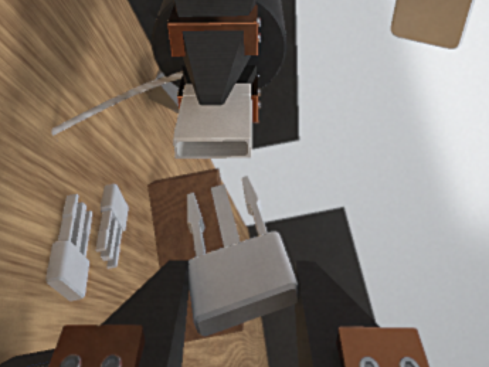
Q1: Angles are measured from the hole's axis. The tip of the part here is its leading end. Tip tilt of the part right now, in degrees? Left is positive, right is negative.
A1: +13°

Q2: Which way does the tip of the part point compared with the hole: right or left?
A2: Left

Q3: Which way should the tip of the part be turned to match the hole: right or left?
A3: Right

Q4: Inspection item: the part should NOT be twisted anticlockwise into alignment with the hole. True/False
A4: True

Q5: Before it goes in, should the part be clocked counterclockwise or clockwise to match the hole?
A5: clockwise

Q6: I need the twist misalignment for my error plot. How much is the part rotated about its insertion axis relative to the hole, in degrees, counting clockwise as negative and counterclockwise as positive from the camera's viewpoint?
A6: 9°

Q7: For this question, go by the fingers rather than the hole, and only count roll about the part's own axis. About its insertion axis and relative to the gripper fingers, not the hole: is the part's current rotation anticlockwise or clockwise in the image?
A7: anticlockwise

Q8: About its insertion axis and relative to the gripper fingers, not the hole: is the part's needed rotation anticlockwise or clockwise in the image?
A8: clockwise

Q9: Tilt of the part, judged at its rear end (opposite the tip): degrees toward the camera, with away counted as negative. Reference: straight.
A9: 3°

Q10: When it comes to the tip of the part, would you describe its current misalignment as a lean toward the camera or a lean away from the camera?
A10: Away

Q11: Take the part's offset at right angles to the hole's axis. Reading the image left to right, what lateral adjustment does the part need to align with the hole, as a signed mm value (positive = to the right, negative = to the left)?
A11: -3.8 mm

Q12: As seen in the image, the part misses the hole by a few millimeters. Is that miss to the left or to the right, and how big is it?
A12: To the right, 3.8 mm

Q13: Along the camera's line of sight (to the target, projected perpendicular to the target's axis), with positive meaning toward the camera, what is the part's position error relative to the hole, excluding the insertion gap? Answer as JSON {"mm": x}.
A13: {"mm": -8.5}
